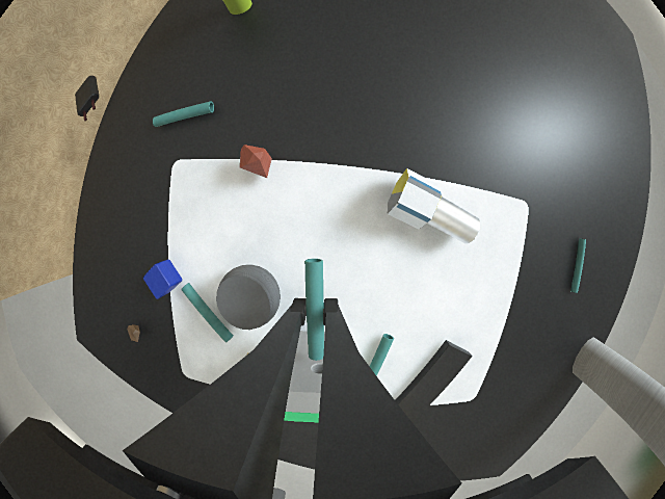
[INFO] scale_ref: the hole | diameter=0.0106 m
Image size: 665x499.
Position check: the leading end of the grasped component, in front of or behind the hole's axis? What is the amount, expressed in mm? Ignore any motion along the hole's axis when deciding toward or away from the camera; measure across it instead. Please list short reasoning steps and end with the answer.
Tip at (316, 355), hole at (320, 368)
Gap along the axis ≈ 8.1 mm
Pushed straight in, it lands at (316, 365)
Its miss has a component of 2.2 px away from the viewer
Scale that way ≈ 0.89 px/mm
Offset = 2.2 / 0.89 = 2.5 mm
Answer: 2.5 mm behind

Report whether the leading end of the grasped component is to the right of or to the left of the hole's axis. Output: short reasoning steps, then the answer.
Tip at (316, 355), hole at (320, 368)
Gap along the axis ≈ 8.1 mm
Pushed straight in, it lands at (316, 365)
Its miss has a component of 3.2 px to the left
Scale that way ≈ 1.56 px/mm
Offset = 3.2 / 1.56 = 2.1 mm
Answer: Left
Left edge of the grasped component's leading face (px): (308, 355)
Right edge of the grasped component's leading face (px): (324, 355)
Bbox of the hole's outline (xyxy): [311, 363, 328, 372]
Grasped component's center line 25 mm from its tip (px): (315, 321)
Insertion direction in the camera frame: [0.00, 0.99, 0.17]
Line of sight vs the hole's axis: 54°
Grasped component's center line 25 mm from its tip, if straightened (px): (315, 321)
